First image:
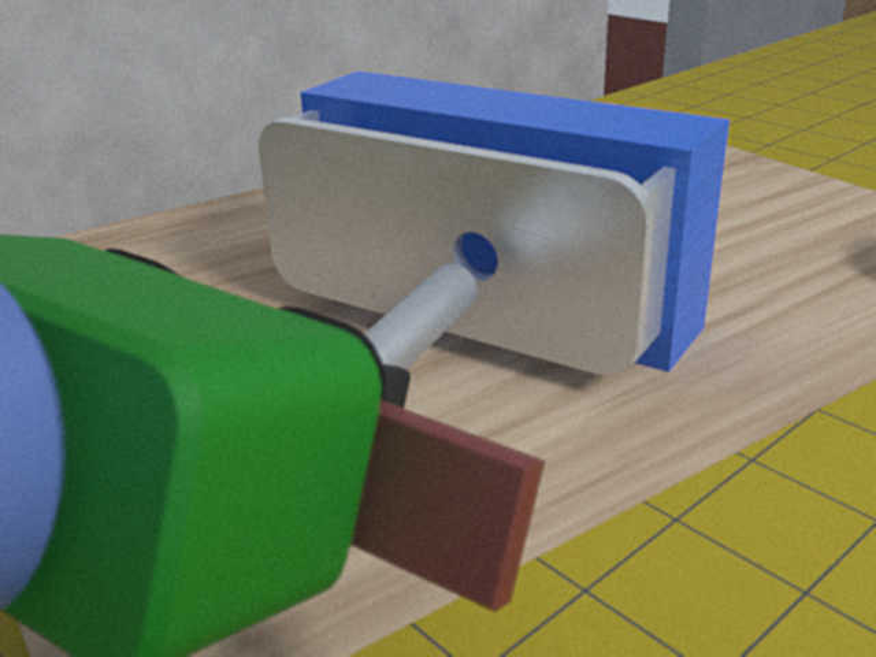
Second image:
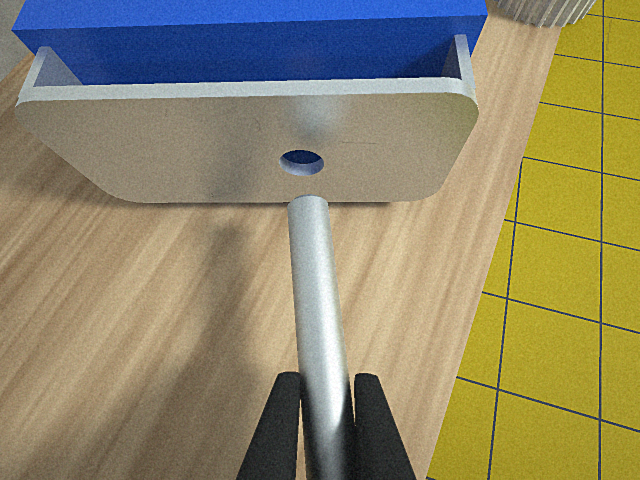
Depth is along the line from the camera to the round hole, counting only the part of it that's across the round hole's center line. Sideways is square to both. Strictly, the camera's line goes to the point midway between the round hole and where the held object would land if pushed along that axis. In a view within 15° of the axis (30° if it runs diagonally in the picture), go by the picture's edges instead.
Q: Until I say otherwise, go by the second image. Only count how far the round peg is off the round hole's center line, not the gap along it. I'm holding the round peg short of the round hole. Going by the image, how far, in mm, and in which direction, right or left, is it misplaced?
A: 2 mm, right
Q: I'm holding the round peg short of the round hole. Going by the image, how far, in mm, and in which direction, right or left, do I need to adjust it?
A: 2 mm, left
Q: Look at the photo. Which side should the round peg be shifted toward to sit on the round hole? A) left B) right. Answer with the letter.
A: A
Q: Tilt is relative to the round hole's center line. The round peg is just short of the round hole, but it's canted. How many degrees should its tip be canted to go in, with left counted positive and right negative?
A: -7°
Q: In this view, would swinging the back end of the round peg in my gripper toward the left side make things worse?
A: No
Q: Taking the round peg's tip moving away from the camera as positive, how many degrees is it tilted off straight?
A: 2°
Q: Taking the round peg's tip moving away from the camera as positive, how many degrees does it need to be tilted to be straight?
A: -2°
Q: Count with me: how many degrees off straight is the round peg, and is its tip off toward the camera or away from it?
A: 2 degrees, away from the camera.
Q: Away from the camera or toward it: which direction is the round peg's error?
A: Away from the camera.
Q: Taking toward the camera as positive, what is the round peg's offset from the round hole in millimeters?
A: -2 mm
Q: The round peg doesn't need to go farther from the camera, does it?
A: No, it doesn't.
